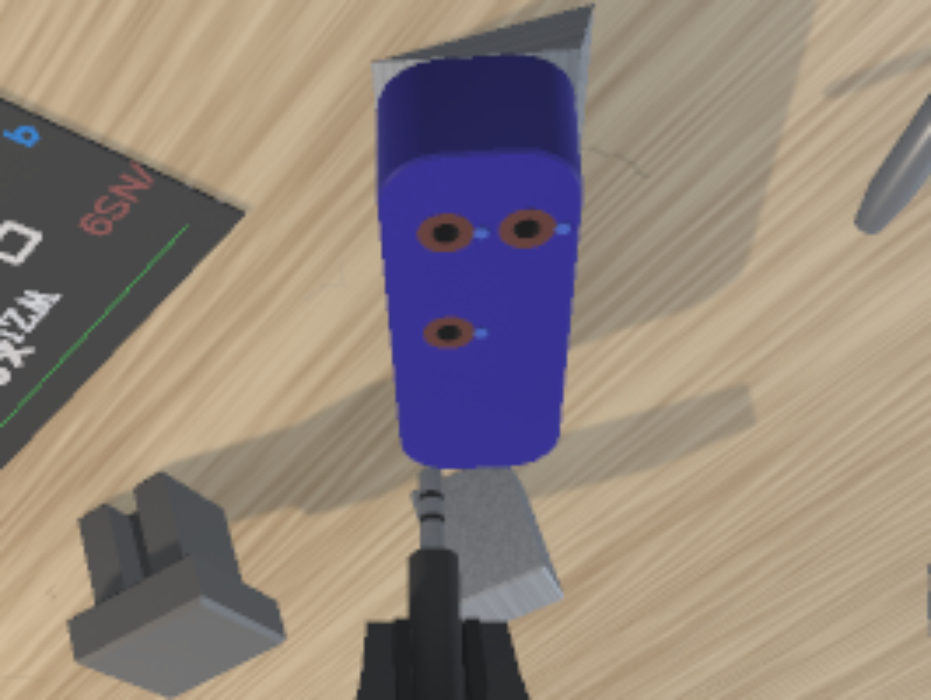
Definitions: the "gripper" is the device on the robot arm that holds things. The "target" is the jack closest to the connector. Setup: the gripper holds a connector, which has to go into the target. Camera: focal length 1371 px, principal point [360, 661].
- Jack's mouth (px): [449, 332]
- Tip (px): [430, 471]
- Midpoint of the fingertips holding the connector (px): [435, 642]
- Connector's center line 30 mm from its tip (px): [436, 667]
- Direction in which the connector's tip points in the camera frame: [0.00, -0.92, 0.40]
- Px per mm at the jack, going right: 6.8
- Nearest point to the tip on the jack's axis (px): [453, 469]
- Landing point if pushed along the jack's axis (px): [427, 335]
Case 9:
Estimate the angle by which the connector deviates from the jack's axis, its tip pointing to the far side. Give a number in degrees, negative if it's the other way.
0.3
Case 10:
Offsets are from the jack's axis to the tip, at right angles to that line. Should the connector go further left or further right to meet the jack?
right
